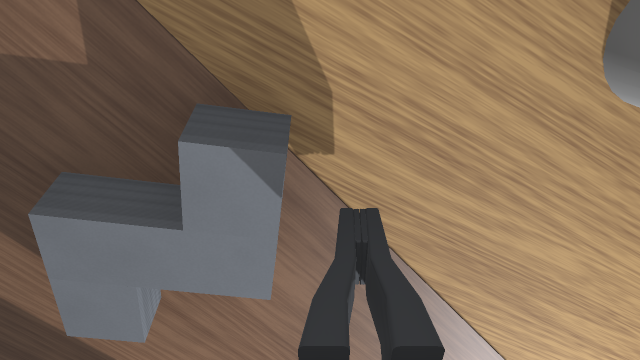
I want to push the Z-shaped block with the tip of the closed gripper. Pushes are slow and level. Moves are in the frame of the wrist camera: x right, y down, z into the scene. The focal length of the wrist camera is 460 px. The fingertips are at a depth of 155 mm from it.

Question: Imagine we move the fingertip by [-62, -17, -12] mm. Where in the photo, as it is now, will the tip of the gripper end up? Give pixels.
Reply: [161, 179]

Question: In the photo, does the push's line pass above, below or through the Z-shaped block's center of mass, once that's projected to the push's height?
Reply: Above it

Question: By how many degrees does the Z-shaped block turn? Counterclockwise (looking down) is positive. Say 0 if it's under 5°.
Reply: 30

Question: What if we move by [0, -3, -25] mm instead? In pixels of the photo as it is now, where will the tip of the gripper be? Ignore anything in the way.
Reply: [365, 229]

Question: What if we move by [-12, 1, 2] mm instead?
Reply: [323, 233]

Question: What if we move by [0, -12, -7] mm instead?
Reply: [360, 196]

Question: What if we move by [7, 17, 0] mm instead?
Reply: [377, 280]

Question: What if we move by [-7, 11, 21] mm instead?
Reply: [335, 253]
